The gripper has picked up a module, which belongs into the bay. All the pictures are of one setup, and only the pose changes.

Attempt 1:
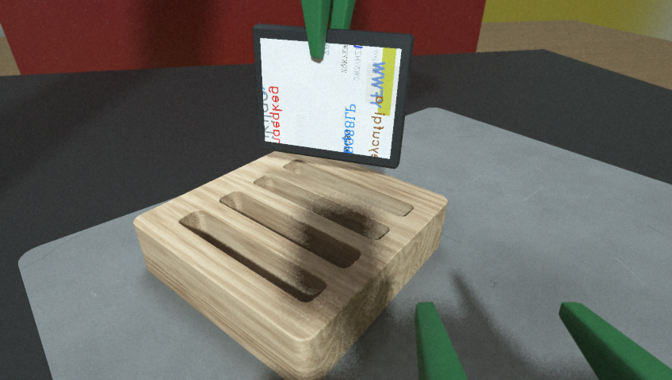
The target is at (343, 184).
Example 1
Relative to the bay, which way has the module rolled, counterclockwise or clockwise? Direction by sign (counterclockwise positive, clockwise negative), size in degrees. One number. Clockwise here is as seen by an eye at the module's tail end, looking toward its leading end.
21
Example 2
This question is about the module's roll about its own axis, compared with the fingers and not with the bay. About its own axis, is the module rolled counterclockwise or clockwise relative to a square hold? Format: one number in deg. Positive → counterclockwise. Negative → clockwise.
21
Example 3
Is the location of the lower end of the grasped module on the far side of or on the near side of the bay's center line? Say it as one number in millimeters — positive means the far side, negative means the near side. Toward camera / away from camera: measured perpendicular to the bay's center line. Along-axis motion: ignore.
4.8
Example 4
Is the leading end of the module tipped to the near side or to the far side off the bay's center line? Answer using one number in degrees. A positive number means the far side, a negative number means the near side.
-4
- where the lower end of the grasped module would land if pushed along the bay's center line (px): (327, 179)

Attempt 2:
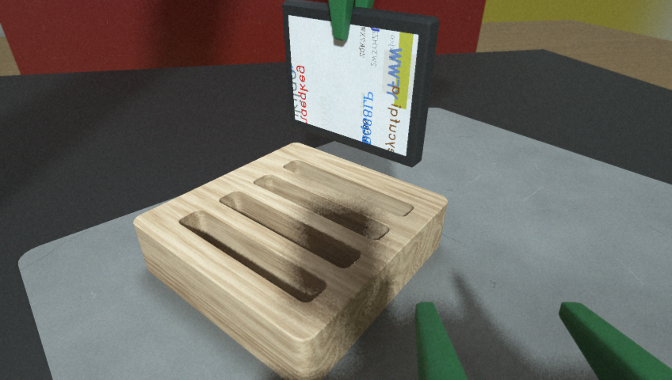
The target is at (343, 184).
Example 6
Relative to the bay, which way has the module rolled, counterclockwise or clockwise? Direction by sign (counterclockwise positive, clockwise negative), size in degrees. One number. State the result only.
0
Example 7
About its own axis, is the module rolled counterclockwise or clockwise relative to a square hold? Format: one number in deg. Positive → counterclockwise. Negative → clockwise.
0
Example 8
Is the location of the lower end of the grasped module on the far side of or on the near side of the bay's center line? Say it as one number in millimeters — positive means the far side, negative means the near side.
0.6
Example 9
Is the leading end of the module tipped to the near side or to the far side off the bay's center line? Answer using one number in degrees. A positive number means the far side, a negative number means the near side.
2
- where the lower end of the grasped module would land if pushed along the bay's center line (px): (348, 184)

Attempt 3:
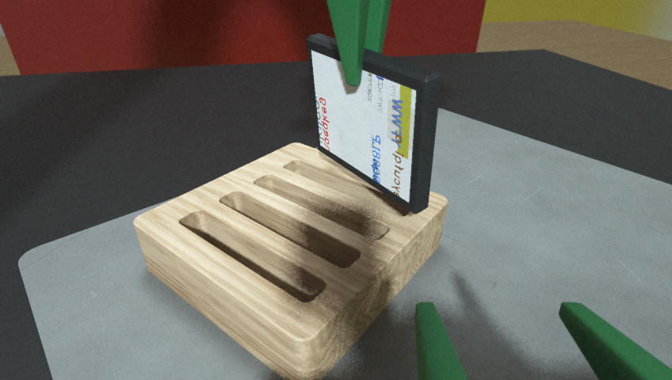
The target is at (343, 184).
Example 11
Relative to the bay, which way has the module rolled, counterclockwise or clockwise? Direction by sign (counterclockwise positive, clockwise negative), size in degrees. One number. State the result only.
-15
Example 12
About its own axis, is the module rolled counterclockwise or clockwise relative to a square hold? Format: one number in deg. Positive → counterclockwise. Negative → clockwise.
-19
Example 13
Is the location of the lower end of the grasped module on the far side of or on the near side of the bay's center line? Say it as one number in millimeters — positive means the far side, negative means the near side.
-6.4
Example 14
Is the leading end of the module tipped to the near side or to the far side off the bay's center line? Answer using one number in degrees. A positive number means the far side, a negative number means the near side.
5
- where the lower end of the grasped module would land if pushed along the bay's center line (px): (365, 192)

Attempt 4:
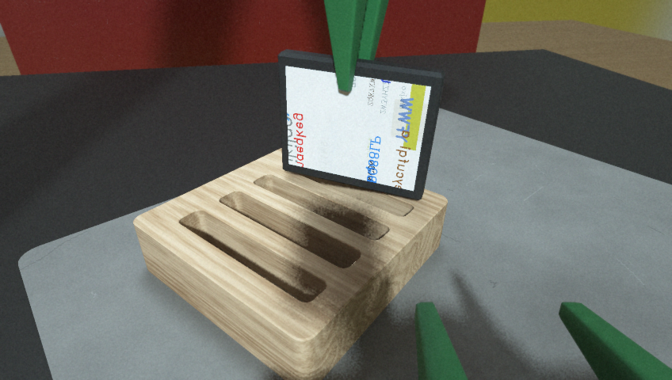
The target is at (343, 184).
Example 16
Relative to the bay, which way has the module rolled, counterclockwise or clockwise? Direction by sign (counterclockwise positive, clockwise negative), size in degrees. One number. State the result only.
18
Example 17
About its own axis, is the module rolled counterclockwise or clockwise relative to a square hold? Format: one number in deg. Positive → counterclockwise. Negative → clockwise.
15
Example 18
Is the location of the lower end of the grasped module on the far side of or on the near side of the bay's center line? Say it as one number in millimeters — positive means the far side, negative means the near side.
-2.3
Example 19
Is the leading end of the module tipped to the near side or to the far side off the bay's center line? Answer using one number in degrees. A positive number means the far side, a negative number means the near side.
1
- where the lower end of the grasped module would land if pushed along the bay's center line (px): (350, 187)

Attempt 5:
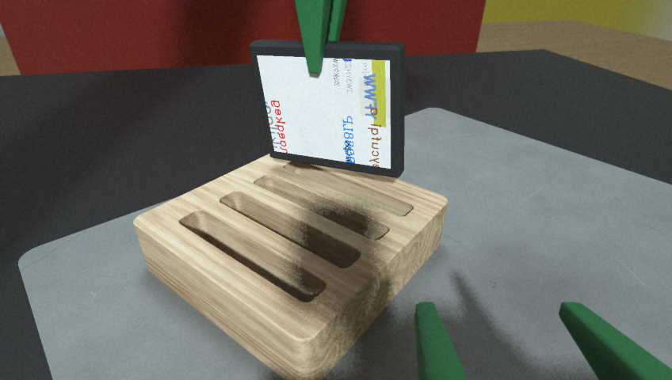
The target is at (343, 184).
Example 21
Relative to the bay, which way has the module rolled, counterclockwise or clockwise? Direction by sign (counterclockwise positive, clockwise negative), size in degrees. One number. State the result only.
13
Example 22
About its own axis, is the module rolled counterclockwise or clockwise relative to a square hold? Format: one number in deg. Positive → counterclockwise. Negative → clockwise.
0
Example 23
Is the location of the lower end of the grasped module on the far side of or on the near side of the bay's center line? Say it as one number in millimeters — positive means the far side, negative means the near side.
4.0
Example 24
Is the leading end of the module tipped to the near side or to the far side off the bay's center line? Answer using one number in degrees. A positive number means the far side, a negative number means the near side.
1
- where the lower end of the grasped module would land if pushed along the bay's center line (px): (333, 180)

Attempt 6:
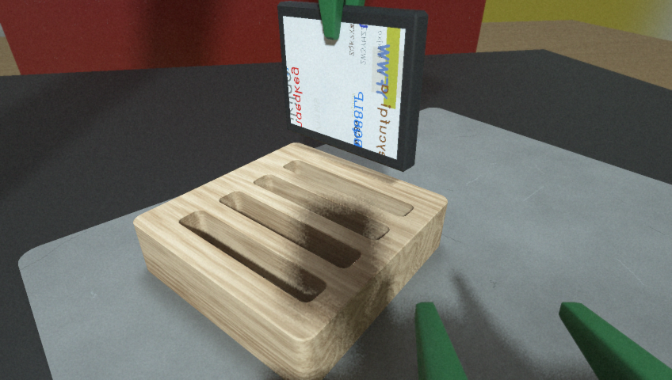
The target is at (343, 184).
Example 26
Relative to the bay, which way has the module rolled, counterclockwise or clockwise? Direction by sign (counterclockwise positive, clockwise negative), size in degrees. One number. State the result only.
-5
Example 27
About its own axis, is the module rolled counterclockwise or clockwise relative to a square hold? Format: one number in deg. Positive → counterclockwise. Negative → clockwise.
-5
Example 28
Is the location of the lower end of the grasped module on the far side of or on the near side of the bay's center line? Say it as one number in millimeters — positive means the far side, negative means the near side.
-6.0
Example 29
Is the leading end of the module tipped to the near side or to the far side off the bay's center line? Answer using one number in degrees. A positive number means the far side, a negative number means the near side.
-2
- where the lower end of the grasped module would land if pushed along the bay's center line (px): (342, 191)

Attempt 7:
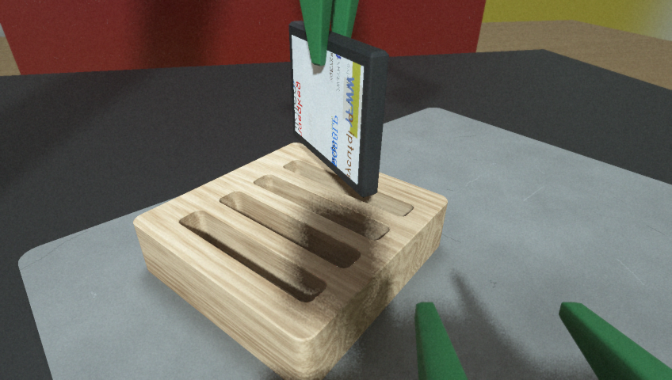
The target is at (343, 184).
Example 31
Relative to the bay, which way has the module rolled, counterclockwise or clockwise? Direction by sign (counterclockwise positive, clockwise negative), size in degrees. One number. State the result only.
-23
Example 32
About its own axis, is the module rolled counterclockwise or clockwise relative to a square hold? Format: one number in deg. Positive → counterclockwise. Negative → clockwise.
-23
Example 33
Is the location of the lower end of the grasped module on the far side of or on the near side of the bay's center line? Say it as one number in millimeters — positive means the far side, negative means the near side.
-0.5
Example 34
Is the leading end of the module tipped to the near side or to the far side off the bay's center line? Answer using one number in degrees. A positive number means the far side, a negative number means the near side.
0
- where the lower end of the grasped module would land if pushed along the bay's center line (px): (329, 184)

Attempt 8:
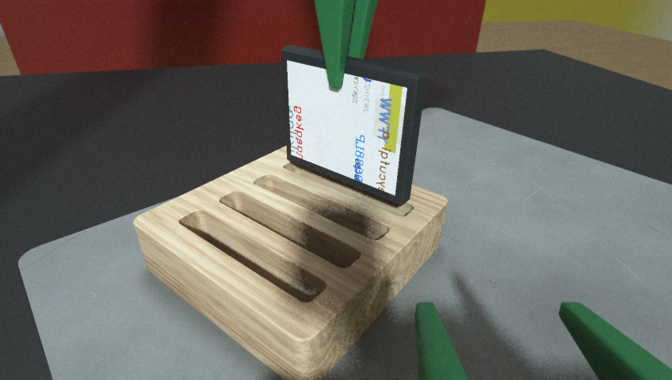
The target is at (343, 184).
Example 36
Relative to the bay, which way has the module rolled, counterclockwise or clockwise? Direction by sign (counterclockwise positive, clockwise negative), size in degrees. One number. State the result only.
0
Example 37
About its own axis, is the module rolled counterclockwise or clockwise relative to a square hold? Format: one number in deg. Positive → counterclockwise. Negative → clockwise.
0
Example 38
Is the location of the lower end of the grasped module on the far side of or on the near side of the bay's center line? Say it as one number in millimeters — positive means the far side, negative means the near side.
0.0
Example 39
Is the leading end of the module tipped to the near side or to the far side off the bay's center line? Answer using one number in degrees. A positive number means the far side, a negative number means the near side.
0
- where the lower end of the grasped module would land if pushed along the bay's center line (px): (343, 184)
